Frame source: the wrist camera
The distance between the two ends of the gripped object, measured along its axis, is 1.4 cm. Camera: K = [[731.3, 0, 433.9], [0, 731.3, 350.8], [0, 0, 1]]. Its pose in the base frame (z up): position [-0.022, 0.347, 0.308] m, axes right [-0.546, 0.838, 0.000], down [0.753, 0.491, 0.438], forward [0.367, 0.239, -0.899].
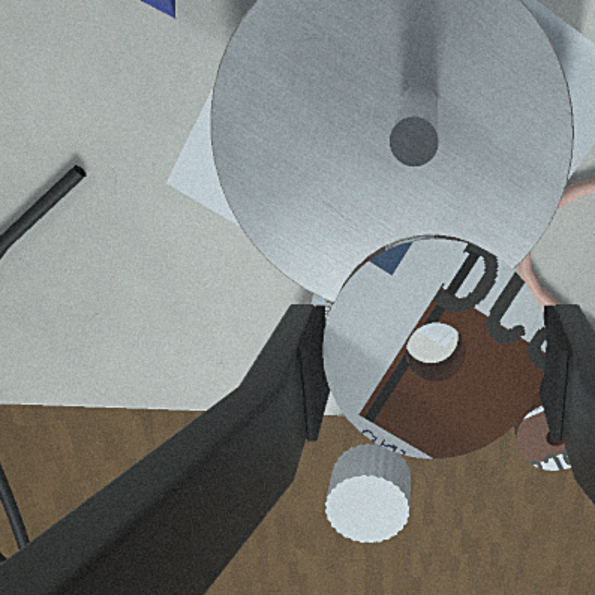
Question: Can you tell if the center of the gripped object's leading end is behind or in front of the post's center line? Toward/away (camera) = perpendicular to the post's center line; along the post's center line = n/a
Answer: Behind
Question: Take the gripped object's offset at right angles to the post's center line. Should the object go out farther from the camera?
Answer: No
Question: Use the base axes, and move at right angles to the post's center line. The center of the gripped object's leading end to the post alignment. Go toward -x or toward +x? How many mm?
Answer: -x, 26 mm
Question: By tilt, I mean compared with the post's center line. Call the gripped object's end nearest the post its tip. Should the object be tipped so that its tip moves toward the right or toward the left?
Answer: Its tip should move toward the right.
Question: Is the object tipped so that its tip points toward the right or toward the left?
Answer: Its tip points toward the left.
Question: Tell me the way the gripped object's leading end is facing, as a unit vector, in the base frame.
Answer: [0.23, 0.08, -0.97]
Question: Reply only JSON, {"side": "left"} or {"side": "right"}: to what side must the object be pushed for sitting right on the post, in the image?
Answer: {"side": "left"}
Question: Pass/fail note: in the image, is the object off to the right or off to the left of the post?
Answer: Off to the right
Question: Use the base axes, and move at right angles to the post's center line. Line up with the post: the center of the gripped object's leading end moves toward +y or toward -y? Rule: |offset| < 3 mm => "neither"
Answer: -y
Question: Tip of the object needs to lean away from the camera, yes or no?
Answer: No
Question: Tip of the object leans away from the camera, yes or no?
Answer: Yes
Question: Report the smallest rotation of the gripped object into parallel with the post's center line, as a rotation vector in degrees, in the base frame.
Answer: [-4, 14, 0]
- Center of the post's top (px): [413, 141]
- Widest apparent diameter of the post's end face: 50 px
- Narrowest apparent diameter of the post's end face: 49 px
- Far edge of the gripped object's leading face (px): [427, 433]
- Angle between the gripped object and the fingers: 14°
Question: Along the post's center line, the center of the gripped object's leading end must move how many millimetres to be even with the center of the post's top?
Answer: Hard to tell when looking along the axis: roughly 4 to 19 mm. A side view would settle it.
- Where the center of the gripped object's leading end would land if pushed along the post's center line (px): [431, 310]
